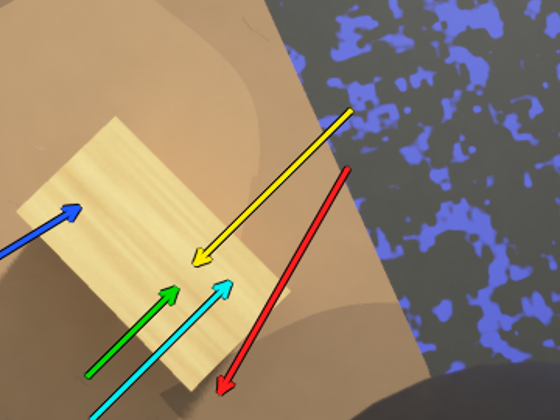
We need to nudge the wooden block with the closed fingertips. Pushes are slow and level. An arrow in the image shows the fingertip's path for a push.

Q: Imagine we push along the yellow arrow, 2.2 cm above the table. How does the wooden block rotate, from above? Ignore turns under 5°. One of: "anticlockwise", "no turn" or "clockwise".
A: clockwise
